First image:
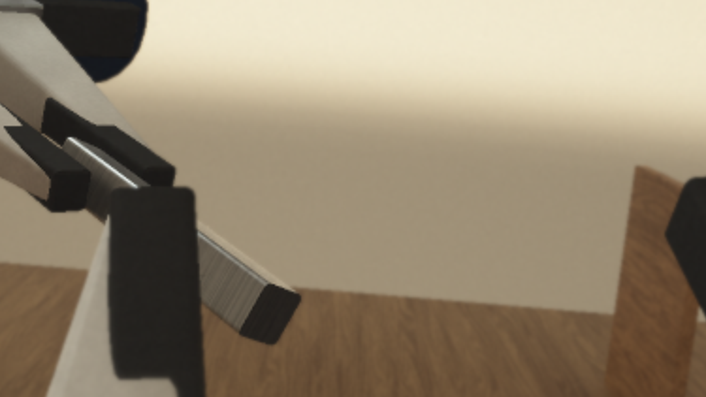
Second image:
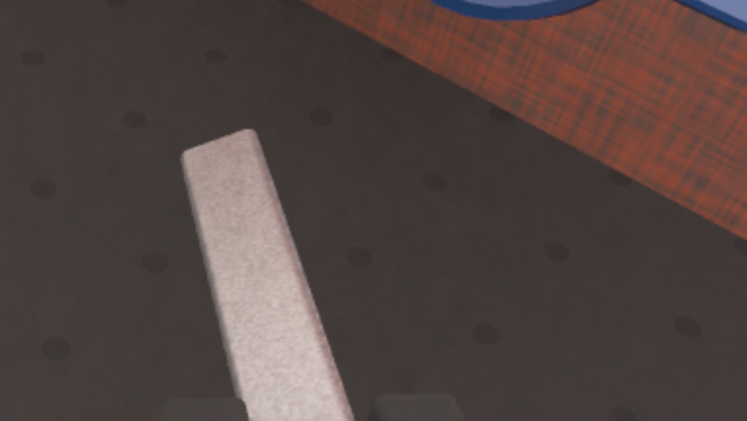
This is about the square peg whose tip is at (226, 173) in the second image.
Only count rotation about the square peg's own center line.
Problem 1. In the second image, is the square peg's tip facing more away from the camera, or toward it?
Away
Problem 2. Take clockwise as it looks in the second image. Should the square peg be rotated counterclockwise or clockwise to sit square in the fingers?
Clockwise
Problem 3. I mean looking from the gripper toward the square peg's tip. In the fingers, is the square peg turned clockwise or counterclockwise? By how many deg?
22° counterclockwise
